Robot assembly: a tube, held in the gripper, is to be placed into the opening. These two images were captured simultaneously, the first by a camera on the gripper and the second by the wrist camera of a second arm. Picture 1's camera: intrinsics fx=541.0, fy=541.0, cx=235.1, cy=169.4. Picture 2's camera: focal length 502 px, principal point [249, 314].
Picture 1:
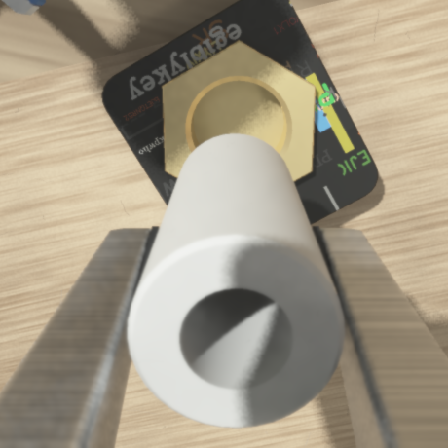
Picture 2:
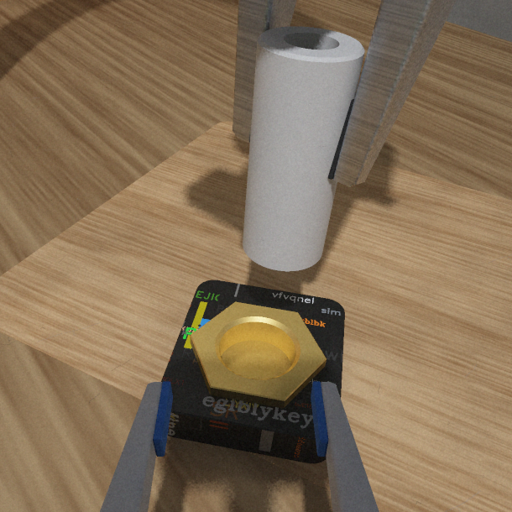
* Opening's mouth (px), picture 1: [238, 129]
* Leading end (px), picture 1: [234, 190]
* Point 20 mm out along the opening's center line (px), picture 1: [239, 143]
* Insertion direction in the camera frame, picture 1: [0.00, -0.26, 0.97]
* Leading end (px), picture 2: [282, 246]
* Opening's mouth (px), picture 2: [257, 346]
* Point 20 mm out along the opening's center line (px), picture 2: [262, 308]
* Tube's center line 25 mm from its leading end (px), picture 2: [292, 176]
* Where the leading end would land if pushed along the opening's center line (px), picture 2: [269, 340]
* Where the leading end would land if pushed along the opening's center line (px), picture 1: [235, 147]

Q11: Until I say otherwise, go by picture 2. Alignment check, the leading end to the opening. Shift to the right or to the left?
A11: Left

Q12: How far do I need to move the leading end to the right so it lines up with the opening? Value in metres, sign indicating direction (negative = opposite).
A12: -0.0040

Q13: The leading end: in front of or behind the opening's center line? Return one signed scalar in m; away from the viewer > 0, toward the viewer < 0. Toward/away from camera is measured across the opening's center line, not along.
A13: 0.0040

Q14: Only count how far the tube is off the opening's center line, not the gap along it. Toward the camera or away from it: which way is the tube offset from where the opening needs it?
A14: Away

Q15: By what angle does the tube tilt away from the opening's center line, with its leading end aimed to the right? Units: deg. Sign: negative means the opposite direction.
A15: 0
